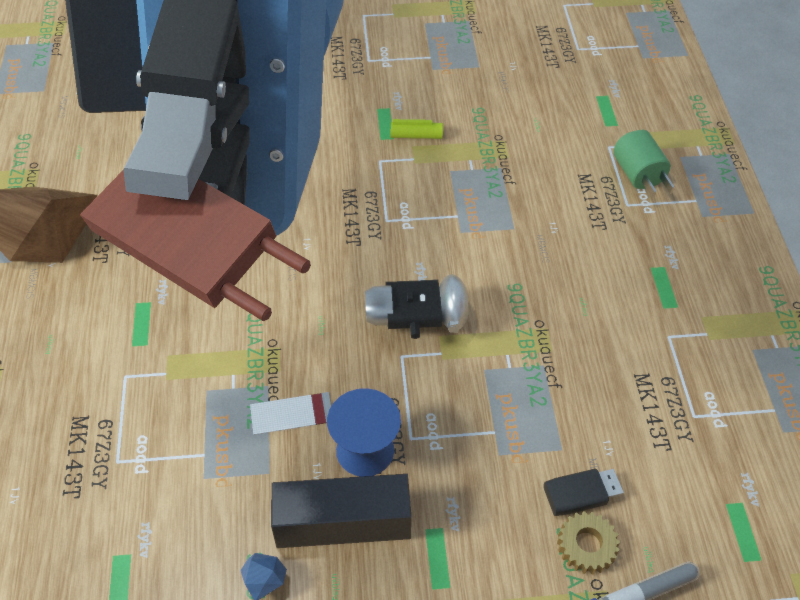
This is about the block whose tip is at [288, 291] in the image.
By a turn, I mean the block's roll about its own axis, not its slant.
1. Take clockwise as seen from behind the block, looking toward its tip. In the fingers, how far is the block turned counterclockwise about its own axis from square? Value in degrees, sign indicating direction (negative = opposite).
-24
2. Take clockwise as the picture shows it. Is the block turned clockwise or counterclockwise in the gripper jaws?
Counterclockwise
